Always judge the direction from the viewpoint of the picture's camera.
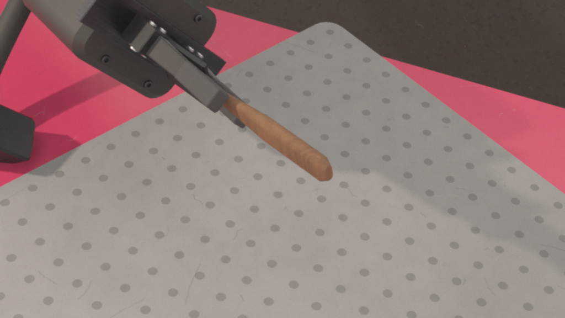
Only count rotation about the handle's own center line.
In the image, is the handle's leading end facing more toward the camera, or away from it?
toward

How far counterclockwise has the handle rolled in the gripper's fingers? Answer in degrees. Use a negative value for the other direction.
-31
